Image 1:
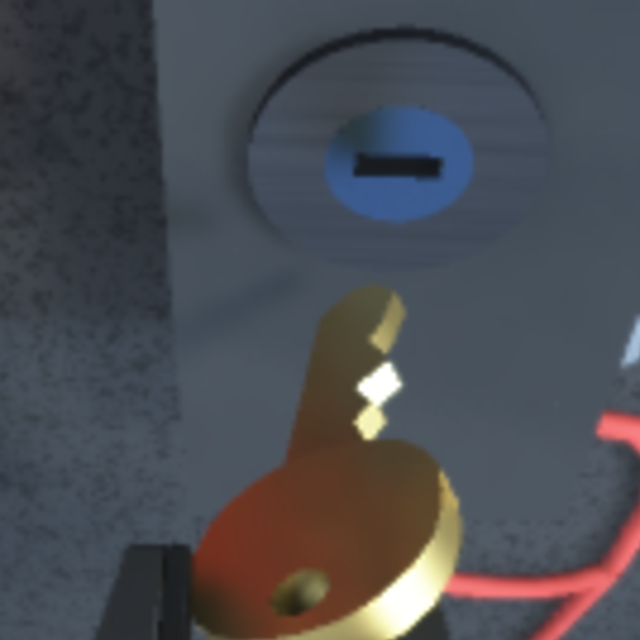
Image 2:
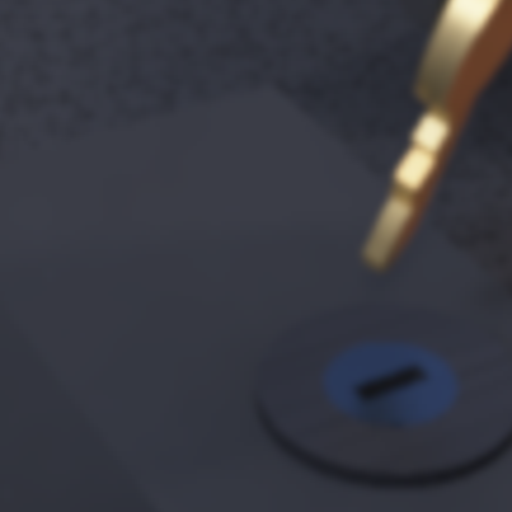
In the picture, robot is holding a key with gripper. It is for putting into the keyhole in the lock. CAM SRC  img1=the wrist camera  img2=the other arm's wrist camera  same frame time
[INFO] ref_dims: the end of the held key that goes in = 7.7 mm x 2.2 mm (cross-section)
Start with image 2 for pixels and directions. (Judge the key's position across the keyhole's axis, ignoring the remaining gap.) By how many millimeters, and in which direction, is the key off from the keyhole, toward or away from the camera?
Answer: 7.4 mm away from the camera
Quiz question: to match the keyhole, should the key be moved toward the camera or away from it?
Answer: Toward it
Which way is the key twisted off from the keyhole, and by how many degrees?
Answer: Counterclockwise, 29°
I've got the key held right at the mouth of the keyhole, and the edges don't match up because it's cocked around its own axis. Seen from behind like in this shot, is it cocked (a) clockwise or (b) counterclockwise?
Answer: b
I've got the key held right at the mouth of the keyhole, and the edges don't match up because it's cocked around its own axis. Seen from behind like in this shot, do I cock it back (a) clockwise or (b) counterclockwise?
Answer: a
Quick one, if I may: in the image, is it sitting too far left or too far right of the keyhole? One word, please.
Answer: left
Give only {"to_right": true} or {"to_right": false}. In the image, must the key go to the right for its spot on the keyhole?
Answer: {"to_right": true}
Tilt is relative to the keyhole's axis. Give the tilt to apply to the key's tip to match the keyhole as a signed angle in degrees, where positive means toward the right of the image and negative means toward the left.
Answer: +15°
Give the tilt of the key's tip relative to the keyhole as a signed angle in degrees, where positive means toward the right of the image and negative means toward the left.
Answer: -15°
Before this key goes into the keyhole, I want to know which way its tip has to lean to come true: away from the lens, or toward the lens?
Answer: Toward the lens
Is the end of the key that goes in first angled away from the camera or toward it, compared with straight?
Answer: away
